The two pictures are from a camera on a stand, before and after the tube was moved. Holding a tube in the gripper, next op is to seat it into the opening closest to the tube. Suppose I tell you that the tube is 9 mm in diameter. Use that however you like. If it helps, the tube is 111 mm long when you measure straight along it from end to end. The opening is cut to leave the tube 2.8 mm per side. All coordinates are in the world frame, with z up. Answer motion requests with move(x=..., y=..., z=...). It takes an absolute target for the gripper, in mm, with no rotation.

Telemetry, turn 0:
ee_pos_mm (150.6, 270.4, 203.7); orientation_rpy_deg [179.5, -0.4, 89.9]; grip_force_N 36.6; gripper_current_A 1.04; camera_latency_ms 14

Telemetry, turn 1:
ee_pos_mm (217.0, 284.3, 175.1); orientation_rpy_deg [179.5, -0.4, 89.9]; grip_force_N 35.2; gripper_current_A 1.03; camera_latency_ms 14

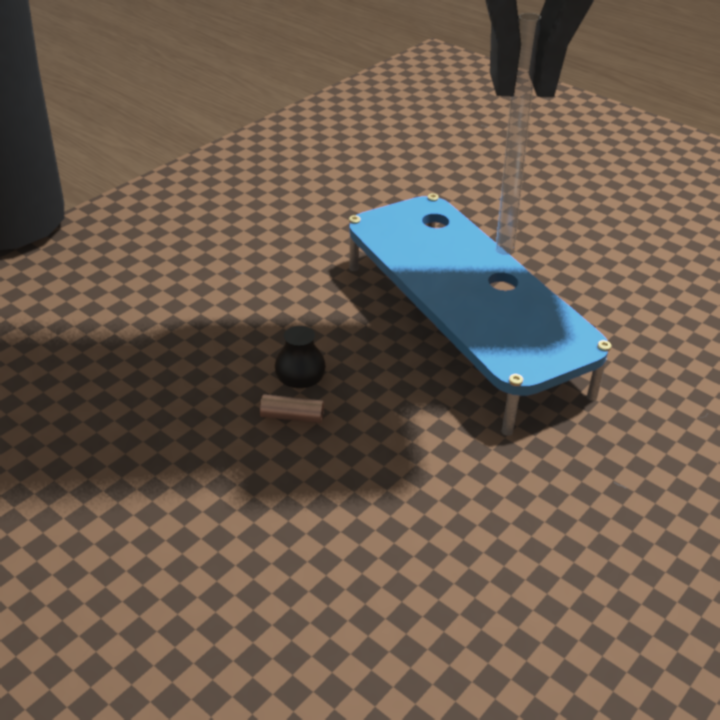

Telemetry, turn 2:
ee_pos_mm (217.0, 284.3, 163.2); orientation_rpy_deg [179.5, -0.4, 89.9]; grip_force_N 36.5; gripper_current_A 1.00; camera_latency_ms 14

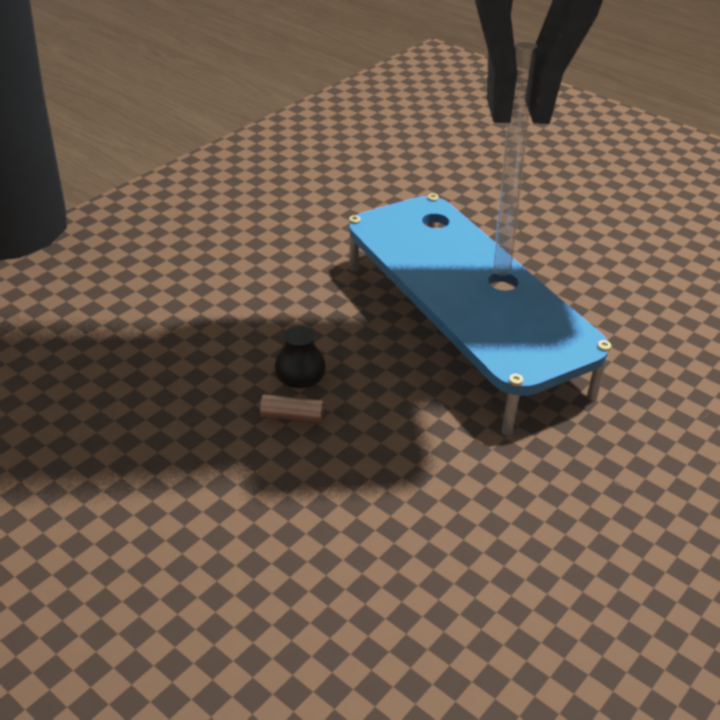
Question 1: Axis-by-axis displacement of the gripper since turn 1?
(0.0, 0.0, -11.9)

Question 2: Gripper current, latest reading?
1.00 A

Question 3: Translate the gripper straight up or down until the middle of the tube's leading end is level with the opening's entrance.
move(x=217.0, y=284.3, z=161.1)
